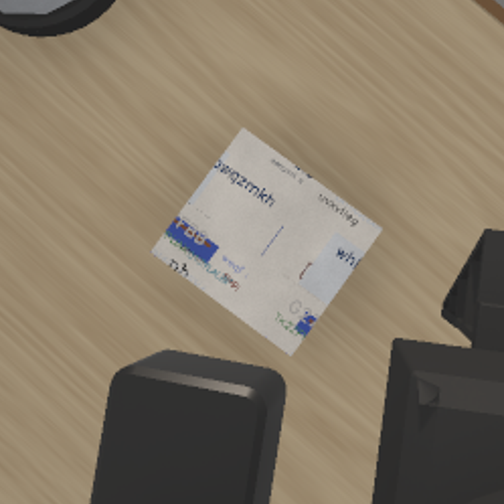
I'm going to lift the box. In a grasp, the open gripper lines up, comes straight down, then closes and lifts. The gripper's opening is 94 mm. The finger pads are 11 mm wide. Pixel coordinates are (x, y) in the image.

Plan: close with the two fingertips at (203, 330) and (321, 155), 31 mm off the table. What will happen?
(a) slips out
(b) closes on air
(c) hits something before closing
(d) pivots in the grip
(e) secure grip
e
